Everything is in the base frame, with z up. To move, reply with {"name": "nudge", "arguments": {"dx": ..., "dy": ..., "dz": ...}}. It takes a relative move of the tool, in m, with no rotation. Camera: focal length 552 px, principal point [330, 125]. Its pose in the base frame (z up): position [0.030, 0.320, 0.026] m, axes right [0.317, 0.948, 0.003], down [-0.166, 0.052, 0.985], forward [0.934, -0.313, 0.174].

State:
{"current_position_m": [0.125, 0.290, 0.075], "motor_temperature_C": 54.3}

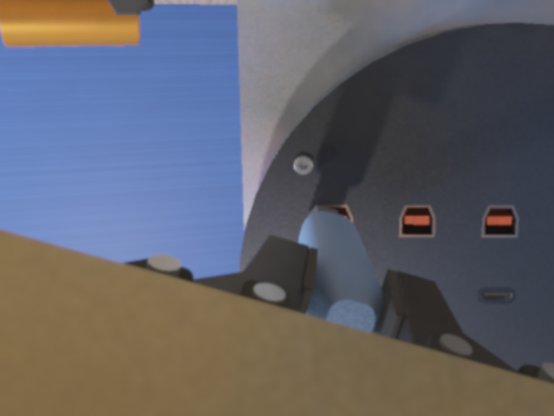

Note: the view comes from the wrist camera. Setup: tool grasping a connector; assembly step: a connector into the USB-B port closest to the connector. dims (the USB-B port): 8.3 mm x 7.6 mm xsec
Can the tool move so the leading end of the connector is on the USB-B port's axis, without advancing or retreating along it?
{"name": "nudge", "arguments": {"dx": 0.001, "dy": 0.003, "dz": 0.001}}

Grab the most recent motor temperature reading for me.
54.3 C
